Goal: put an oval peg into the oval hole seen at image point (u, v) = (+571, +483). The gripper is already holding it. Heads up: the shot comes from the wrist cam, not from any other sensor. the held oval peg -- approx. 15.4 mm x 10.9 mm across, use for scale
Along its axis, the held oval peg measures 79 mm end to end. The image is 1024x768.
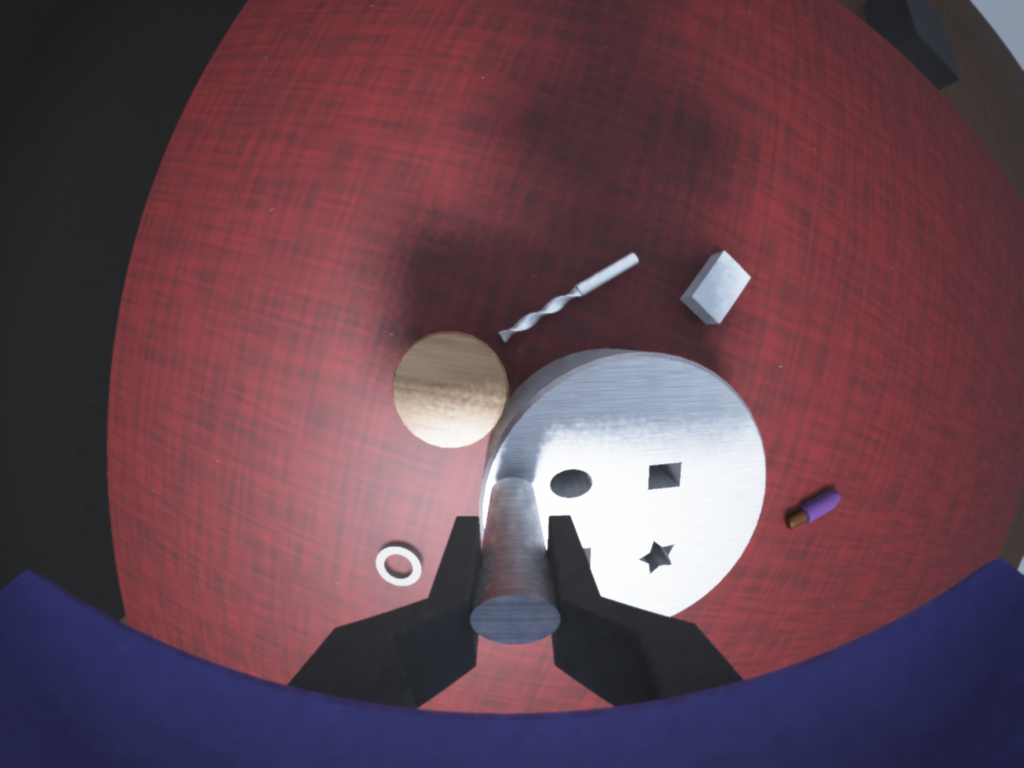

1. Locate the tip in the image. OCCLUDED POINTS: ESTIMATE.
[512, 492]
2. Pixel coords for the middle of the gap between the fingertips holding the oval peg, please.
[514, 551]
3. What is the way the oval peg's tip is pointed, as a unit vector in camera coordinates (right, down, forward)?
[0.00, -0.02, 1.00]
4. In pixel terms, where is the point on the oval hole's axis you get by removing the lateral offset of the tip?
[574, 490]
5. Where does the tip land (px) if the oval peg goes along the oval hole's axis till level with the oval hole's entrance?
[512, 485]
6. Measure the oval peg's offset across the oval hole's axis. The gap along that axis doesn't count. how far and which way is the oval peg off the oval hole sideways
21.1 mm left
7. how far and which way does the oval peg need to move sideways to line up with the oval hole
21.1 mm right
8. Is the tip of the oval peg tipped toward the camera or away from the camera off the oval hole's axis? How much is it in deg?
4 deg away
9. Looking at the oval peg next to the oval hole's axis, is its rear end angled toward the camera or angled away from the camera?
toward
